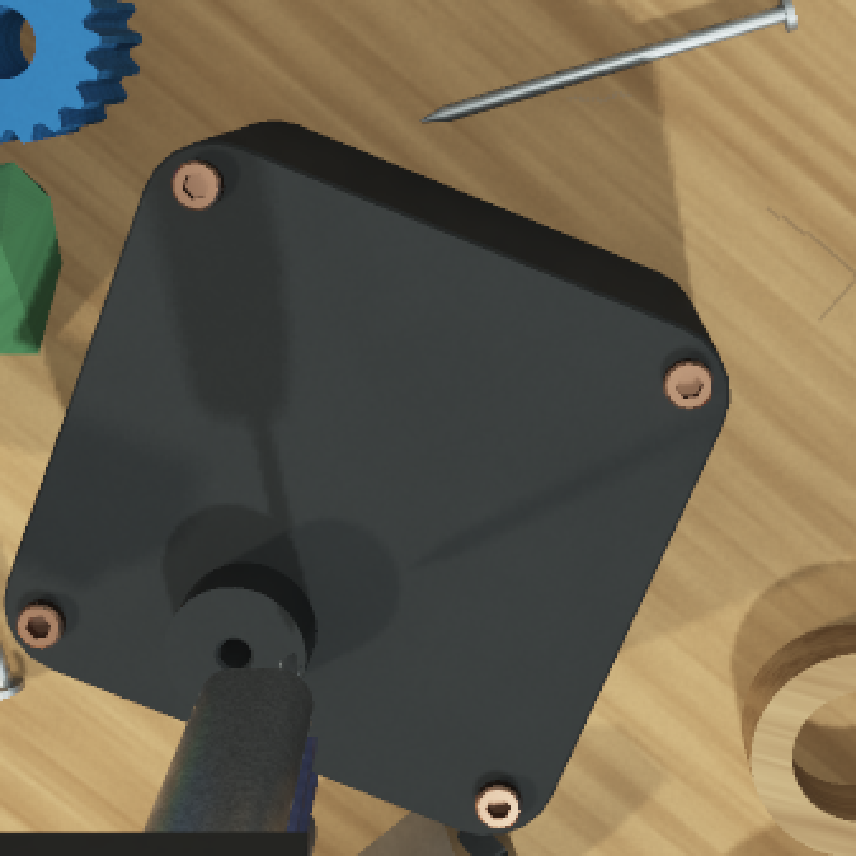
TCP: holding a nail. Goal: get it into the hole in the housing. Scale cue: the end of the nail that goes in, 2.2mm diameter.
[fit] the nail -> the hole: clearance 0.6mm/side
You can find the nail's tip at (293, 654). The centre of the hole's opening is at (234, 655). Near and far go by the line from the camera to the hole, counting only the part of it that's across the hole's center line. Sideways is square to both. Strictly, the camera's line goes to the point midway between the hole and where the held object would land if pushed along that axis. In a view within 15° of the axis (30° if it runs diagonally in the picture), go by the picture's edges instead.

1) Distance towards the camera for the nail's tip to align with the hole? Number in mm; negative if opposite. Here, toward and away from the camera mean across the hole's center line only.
-3.8
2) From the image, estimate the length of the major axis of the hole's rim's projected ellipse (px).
32 px
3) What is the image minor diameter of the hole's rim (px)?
29 px
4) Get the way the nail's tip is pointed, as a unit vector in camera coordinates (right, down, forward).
[0.00, -0.21, 0.98]
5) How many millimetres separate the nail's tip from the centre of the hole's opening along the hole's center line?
1.9 mm
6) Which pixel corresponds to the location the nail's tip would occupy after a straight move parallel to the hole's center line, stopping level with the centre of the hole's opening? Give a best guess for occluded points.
(296, 647)
